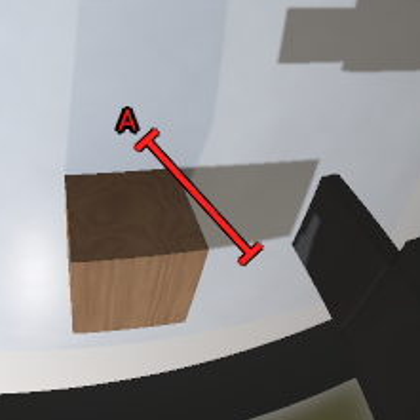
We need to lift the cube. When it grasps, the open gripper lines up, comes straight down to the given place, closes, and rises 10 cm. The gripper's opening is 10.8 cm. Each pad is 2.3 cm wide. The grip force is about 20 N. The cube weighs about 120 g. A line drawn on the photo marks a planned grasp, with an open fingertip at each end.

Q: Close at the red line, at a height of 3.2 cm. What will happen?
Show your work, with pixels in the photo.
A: Open fingertips: [146, 140] and [250, 254]
Way in: clear.
The fingers overlap it by 2.7 cm from their tips.
They meet a corner or a slope.
That's too steep for friction to hold.
Answer: It slips out as the fingers close.
